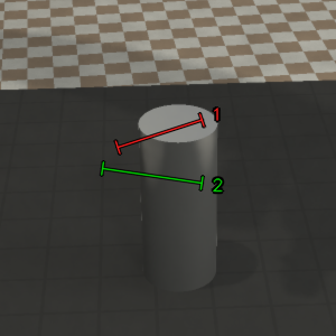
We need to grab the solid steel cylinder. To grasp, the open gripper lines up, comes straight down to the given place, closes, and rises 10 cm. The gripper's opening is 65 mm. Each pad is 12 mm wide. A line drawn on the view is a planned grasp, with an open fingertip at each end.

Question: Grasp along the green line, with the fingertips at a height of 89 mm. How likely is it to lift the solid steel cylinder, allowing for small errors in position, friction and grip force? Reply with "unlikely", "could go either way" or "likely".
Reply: unlikely
